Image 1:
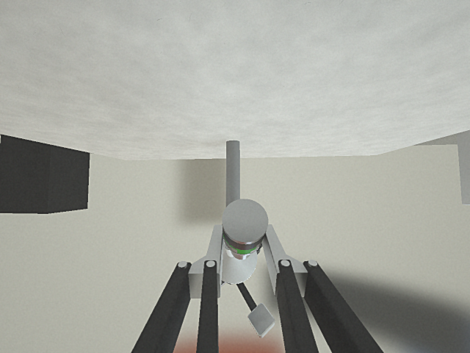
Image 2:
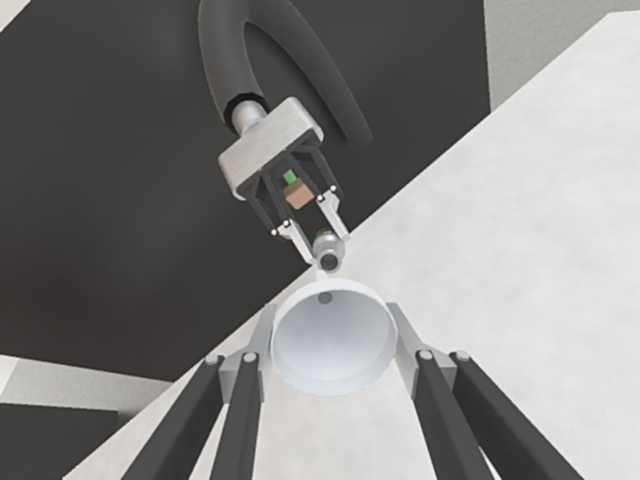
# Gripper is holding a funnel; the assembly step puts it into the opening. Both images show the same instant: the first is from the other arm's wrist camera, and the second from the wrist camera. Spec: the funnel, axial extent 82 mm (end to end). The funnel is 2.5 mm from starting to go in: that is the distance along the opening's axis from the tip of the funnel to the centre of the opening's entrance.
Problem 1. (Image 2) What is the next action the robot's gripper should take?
Swing the funnel's rear end 7° left and 2° toward the camera, pivoting on its tip. Move the funnel 6.4 mm right and 10.1 mm toward the camera. Then slide it straight in.
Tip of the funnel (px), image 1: (228, 245)
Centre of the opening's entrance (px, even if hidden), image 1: (241, 248)
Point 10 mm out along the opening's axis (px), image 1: (240, 251)
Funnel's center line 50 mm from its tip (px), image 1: (232, 253)
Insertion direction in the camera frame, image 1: [0.01, -0.60, -0.80]
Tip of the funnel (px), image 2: (320, 275)
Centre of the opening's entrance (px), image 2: (329, 262)
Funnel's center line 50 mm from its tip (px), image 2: (327, 309)
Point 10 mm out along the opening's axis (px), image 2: (329, 266)
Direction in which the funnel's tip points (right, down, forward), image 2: [-0.09, -0.27, 0.96]
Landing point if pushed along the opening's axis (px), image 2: (320, 274)
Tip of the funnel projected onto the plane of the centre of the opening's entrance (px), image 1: (228, 244)
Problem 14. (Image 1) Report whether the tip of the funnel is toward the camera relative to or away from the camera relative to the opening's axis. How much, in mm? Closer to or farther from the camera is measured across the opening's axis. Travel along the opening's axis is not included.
Away, 3.2 mm
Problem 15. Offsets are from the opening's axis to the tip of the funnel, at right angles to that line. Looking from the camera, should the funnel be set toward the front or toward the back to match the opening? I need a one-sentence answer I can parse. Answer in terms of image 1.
It should be set toward the front.
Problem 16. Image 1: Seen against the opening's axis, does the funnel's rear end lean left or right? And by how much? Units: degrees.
Right, 4°
